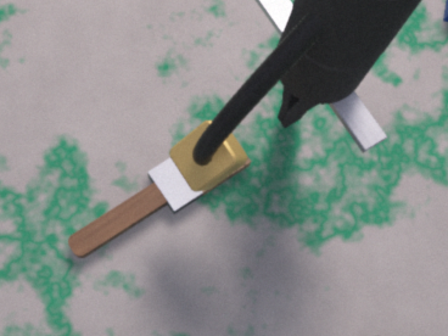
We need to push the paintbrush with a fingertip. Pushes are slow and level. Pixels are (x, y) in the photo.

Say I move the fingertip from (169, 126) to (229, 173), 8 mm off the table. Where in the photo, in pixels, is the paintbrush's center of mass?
(166, 190)

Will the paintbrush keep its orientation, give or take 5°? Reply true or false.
false
